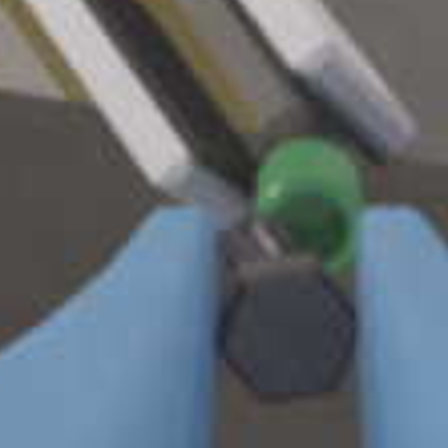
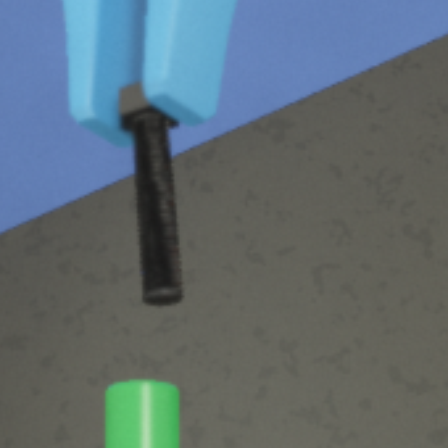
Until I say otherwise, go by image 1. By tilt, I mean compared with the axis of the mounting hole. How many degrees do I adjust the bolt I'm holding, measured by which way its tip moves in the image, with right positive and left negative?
5°
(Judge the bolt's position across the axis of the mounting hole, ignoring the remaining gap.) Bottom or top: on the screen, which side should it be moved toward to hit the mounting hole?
bottom
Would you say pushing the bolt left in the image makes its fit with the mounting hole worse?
Yes
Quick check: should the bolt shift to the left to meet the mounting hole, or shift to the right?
It should shift to the right.
